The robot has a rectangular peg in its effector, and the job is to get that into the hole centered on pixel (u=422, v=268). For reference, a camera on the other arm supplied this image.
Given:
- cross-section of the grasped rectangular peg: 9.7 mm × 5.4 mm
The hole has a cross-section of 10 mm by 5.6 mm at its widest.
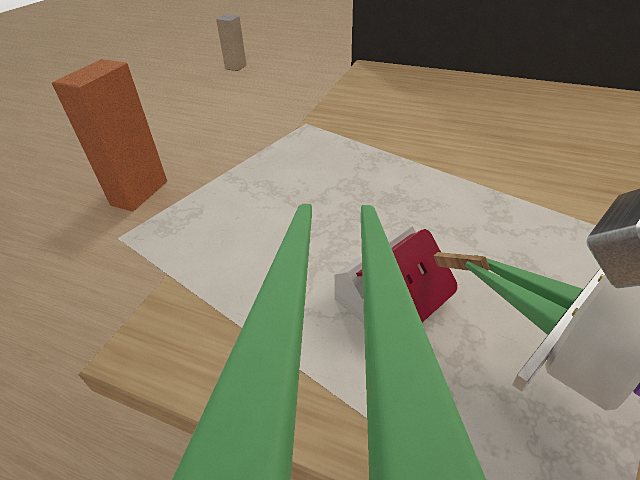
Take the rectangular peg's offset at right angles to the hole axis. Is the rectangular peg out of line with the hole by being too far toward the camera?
No

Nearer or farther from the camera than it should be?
farther

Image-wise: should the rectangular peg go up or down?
Down

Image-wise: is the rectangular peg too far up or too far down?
Too far up

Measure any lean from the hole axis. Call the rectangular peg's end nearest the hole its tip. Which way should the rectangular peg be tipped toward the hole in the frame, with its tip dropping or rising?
dropping

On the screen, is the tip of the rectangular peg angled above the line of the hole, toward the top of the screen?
Yes

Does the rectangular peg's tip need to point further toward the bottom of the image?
Yes
